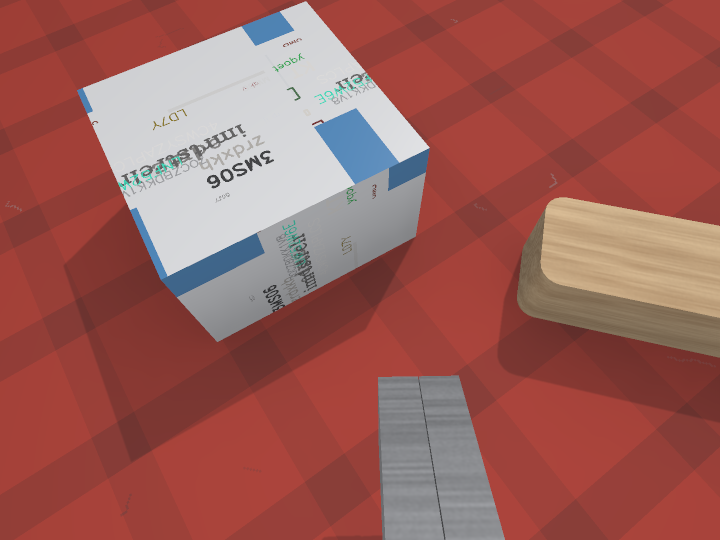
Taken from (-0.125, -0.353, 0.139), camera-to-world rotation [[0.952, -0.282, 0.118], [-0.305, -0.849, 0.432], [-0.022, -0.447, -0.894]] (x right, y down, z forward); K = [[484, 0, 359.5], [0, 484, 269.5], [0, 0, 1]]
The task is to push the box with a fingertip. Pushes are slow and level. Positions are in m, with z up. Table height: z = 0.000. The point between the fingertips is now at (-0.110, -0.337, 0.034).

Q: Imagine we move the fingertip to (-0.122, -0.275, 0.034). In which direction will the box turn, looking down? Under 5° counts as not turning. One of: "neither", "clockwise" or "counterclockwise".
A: neither

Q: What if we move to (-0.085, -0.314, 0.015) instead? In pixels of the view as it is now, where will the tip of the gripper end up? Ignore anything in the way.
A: (464, 310)

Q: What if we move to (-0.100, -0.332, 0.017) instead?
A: (441, 388)
